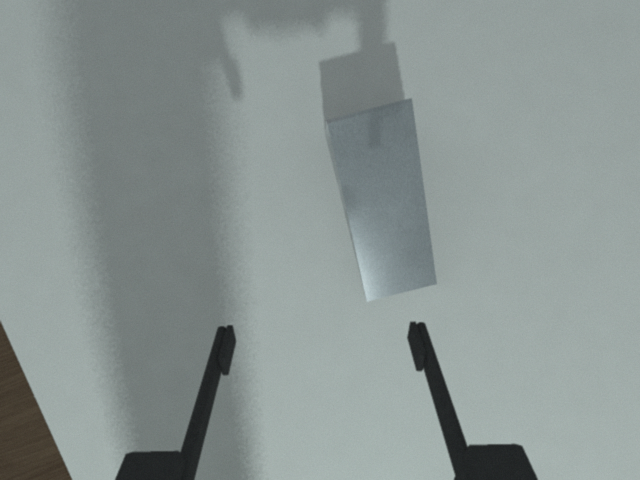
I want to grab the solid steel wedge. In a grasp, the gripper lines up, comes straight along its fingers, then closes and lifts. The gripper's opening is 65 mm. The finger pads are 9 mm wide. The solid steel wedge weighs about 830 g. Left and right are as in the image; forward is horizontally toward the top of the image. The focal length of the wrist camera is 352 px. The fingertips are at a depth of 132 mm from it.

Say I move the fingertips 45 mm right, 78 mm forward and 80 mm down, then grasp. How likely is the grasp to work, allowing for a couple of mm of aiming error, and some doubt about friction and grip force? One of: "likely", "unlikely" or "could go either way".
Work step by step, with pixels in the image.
Open fingertips: (342, 156) and (453, 154)
Their height above the table: 22 mm
Way in: a finger hits the solid steel wedge at (337, 170).
Answer: unlikely
